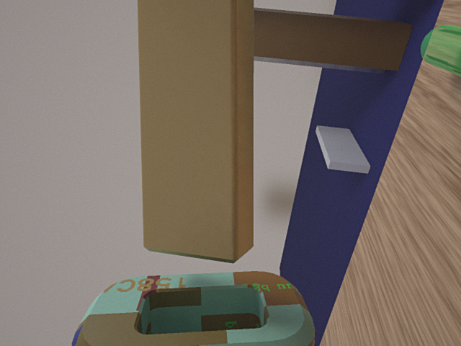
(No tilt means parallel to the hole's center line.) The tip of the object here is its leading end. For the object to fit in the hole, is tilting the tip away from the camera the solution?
Yes
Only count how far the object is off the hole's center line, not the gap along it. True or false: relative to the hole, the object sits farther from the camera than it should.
True
